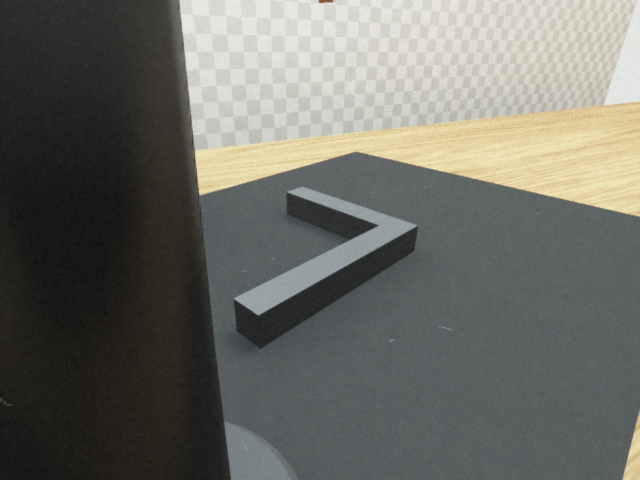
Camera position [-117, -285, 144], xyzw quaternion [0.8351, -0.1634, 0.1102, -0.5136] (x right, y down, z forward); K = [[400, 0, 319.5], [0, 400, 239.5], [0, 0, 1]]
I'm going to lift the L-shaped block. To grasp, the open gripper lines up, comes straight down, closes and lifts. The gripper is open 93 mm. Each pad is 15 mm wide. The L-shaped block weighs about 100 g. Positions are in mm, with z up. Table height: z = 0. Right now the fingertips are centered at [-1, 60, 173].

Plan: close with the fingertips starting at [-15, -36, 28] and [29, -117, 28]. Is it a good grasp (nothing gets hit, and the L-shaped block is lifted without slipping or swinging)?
No
